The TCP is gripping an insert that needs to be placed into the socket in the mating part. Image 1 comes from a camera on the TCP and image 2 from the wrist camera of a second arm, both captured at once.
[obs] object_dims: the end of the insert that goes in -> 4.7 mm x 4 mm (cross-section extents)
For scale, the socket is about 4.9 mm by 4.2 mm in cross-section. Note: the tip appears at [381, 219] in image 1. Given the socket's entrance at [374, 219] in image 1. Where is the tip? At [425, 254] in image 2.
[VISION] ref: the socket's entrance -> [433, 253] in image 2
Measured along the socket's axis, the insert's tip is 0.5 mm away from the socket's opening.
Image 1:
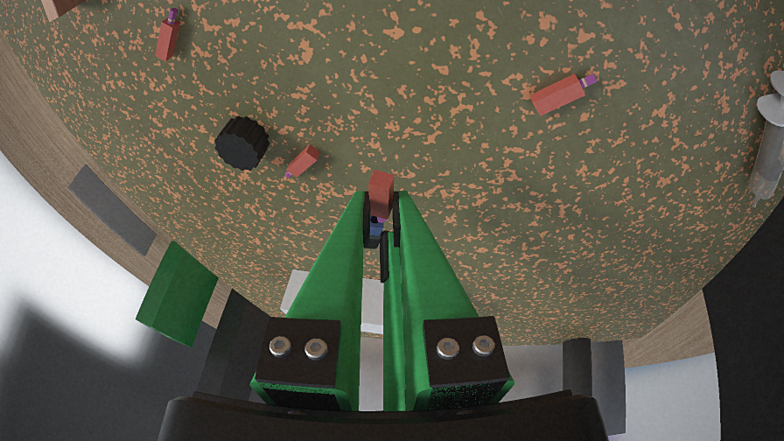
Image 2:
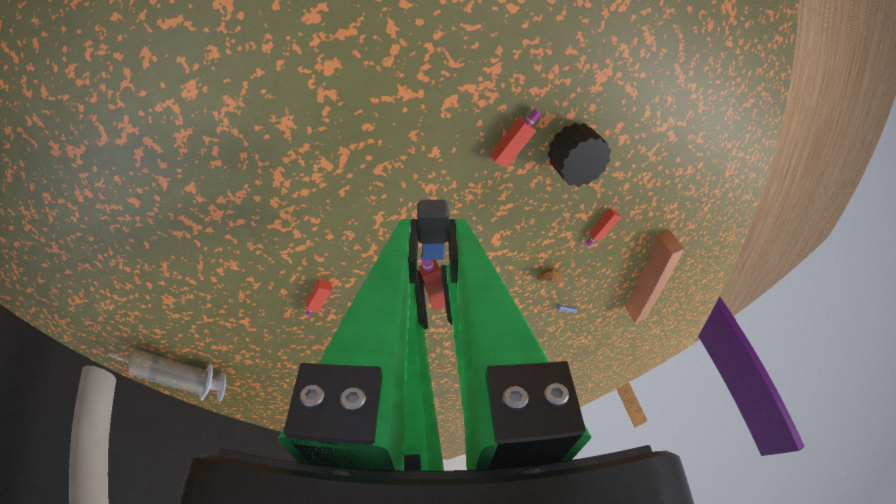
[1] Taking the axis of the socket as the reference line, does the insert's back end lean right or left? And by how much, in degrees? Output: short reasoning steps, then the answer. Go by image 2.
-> Tip at [425, 254]
30 mm back along its center line: [438, 299]
If it were straight, that would be at [426, 300]
The difference has a component of 12.4 px right
At about 2.09 px/mm, that's 12.4 / 2.09 = 5.9 mm
Its back end leans asin(5.9 / 30) = 11° that way, so its tip points left
=> 11° right
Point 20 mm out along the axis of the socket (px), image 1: [382, 197]
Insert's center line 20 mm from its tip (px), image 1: [381, 196]
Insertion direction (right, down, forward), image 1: [-0.21, 0.46, 0.86]
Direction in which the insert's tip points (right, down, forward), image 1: [-0.01, 0.48, 0.88]
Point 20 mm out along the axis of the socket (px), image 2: [433, 285]
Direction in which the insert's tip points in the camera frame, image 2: [-0.18, -0.72, -0.67]
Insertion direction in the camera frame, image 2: [0.01, -0.75, -0.67]
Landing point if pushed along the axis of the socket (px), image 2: [425, 253]
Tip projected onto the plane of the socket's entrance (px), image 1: [381, 219]

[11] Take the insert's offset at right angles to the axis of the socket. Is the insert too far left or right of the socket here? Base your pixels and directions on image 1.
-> right

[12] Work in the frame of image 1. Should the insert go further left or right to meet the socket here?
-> left
